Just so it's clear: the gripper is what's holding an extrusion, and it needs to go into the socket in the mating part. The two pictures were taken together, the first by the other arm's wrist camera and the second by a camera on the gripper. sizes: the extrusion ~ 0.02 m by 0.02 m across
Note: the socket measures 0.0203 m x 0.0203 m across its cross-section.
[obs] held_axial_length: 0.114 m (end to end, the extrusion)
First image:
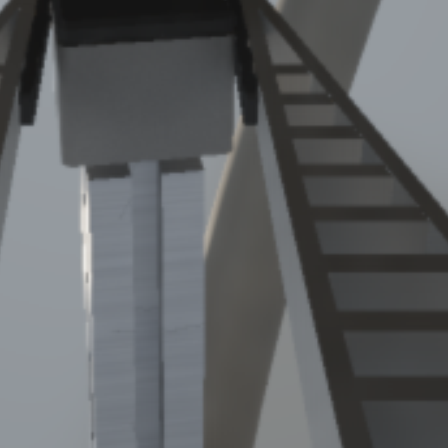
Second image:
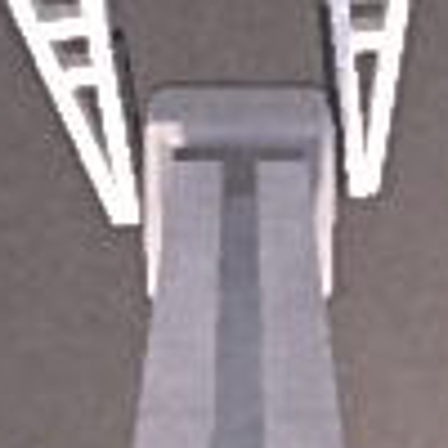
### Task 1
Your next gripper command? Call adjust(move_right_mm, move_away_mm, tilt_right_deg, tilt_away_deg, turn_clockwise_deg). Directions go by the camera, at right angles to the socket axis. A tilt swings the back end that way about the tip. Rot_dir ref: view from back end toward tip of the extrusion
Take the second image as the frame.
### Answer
adjust(0.0, 0.0, 0, 0, 0)
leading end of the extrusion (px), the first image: (138, 144)
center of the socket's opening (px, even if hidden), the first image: (138, 117)
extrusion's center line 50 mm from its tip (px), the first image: (142, 377)
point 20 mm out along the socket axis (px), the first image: (139, 216)
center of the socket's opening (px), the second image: (239, 213)
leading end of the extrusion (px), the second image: (239, 224)
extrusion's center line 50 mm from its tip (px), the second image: (238, 358)
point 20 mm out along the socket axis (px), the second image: (239, 258)
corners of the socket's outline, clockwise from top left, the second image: (172, 149), (306, 149), (304, 275), (173, 274)
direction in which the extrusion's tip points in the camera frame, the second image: [0.02, -0.35, 0.93]
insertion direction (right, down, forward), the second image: [0.02, -0.35, 0.93]
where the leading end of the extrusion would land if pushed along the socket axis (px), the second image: (239, 213)
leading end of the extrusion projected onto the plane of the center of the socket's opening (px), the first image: (138, 117)
